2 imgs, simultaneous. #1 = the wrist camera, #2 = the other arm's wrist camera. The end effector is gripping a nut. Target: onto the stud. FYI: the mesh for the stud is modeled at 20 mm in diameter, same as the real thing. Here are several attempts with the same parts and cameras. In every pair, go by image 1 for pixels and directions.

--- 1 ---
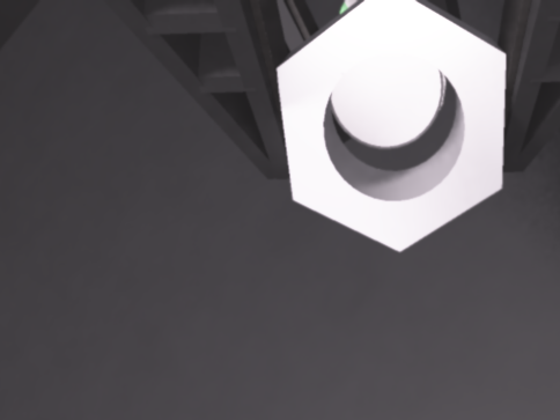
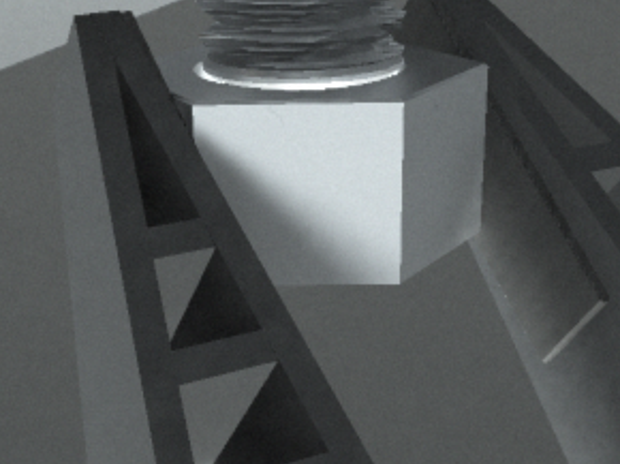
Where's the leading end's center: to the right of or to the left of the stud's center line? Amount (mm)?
right, 1 mm
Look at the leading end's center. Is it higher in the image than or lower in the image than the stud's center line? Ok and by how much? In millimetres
lower, 3 mm
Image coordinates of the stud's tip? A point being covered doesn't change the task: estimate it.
(385, 89)
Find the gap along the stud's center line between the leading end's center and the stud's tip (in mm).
0 mm

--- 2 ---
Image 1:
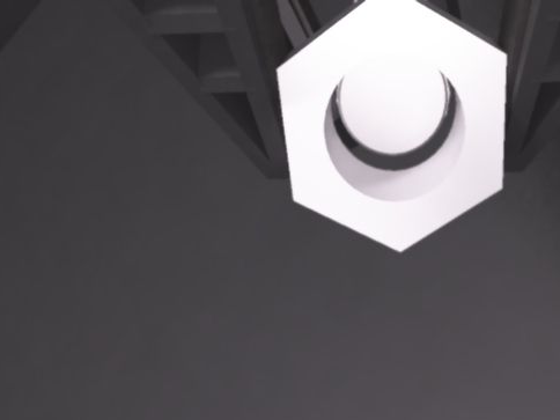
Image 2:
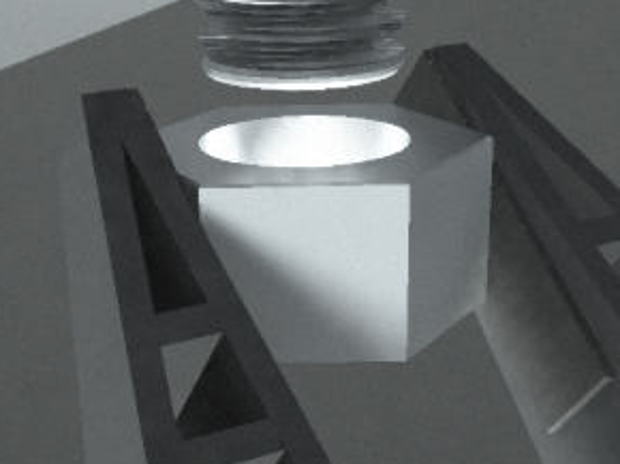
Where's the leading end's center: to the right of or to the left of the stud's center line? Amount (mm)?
0 mm
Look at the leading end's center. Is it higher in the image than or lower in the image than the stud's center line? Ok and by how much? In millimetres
0 mm
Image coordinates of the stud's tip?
(392, 99)
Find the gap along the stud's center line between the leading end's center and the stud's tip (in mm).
7 mm

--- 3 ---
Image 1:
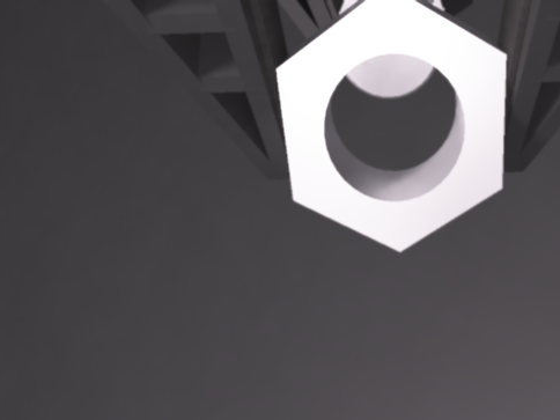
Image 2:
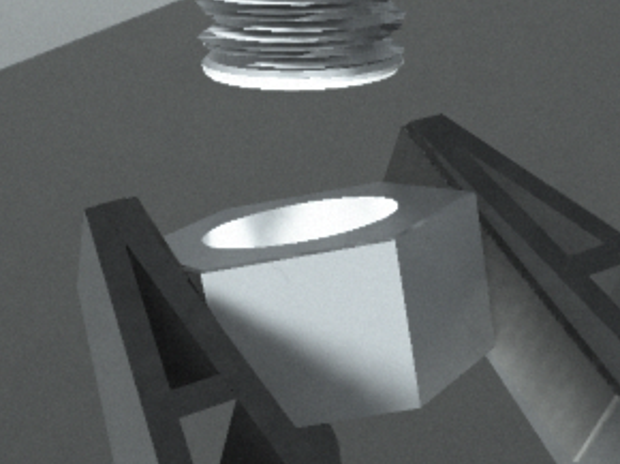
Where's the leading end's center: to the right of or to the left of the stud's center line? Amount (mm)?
right, 3 mm
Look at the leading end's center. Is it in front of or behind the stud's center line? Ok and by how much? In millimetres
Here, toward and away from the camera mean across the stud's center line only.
behind, 4 mm
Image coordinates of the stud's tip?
(387, 44)
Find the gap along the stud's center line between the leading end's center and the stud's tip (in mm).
17 mm

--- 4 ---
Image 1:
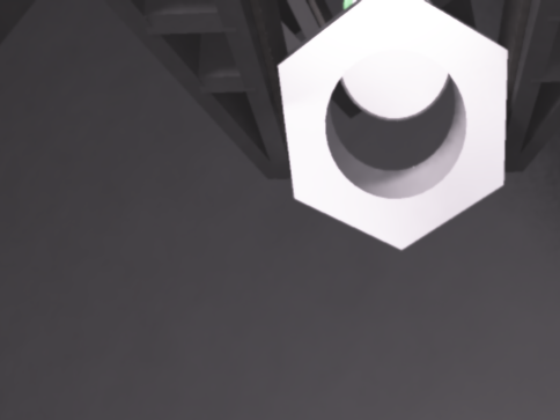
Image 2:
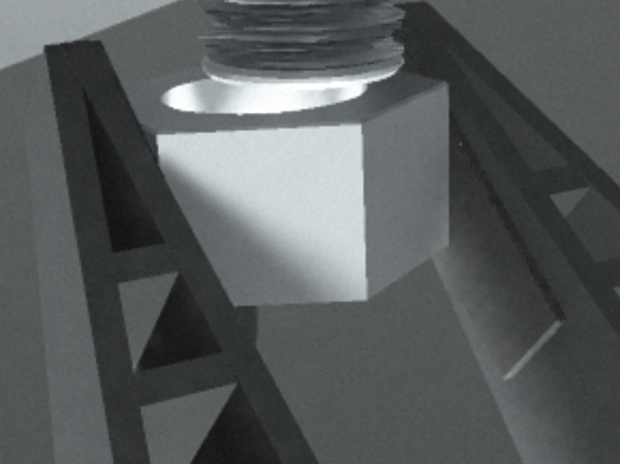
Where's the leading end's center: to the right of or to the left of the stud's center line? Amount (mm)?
0 mm
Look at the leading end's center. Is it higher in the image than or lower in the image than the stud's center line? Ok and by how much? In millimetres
lower, 7 mm
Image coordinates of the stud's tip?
(394, 59)
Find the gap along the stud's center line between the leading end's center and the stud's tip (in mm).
3 mm
